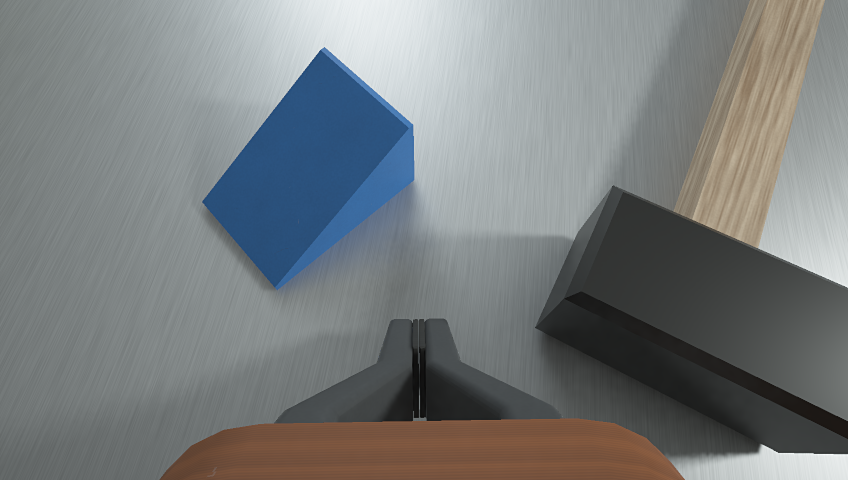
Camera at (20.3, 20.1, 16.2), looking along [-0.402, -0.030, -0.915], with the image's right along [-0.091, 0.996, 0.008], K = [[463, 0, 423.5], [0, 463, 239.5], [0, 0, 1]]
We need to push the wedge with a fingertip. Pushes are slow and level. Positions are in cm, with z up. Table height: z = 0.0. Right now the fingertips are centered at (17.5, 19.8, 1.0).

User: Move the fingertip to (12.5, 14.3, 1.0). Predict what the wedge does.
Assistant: It slides, and turns clockwise by about 35° (seen from above).

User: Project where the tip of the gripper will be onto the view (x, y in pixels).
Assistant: (284, 201)
